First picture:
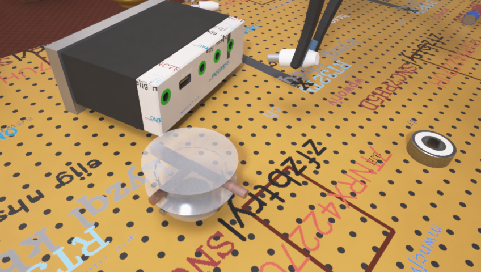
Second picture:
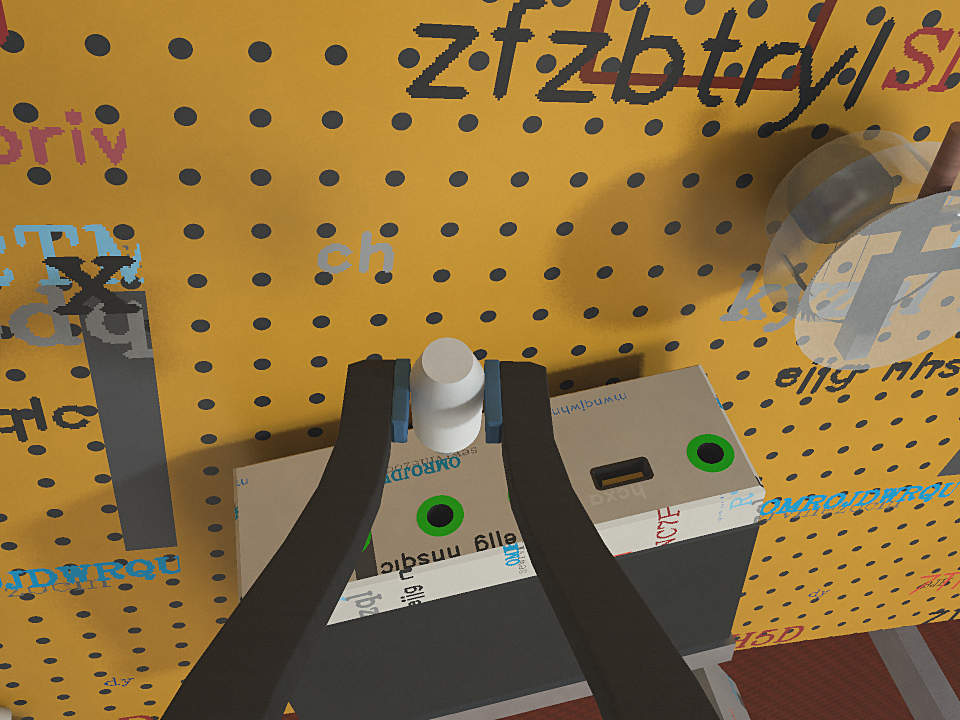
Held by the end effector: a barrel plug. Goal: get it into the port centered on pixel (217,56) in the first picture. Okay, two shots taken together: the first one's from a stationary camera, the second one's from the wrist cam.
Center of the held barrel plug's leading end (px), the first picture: (268, 57)
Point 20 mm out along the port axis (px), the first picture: (240, 62)
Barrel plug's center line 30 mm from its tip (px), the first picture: (309, 58)
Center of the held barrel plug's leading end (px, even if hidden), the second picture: (446, 443)
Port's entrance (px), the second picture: (440, 515)
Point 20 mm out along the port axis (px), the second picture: (429, 465)
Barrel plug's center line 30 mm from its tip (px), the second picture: (447, 374)
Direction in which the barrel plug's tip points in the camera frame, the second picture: [-0.03, 0.45, 0.89]
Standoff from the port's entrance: 42.5 mm
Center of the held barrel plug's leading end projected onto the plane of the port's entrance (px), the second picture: (467, 557)
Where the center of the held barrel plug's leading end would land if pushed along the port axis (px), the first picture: (214, 43)

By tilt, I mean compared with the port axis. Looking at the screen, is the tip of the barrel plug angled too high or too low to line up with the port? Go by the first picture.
Too low

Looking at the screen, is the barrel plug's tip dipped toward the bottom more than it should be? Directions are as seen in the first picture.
Yes

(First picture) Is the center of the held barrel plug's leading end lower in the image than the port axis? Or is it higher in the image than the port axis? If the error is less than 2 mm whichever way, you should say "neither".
Higher

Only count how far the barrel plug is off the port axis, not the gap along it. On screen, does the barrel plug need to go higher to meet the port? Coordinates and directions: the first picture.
No

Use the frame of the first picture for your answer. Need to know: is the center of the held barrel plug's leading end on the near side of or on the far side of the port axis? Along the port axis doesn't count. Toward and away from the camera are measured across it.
Near side

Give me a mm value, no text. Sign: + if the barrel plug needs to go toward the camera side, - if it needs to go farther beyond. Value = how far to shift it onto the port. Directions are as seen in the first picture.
-9.4

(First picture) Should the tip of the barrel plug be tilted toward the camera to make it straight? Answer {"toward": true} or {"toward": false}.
{"toward": true}

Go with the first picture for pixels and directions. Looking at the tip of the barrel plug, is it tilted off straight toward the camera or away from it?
Away
